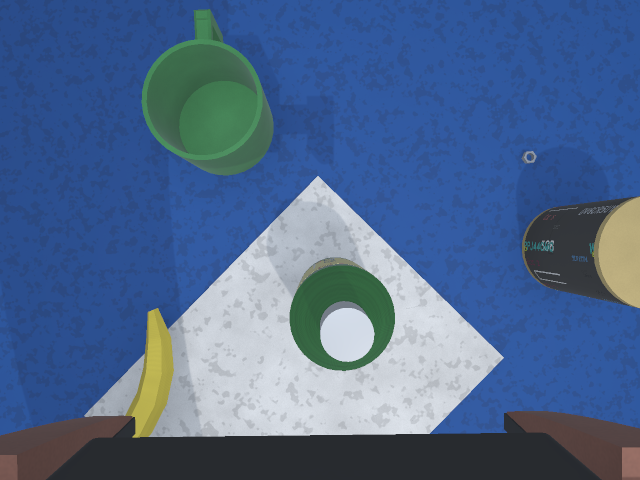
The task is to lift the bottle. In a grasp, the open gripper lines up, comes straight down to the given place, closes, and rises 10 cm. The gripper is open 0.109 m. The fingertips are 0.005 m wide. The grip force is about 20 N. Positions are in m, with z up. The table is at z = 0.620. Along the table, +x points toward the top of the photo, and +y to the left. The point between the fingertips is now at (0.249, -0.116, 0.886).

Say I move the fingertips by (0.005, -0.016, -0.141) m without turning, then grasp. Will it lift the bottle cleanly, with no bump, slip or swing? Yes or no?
Yes

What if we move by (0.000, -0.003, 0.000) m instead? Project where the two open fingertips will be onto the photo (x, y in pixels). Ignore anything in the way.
(145, 425) and (513, 421)
